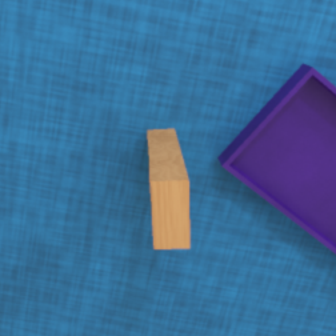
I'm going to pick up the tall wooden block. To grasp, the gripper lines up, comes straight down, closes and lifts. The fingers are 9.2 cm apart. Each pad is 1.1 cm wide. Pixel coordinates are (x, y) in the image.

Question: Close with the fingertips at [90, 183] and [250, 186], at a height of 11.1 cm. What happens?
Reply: The fingers miss it, and close on air.
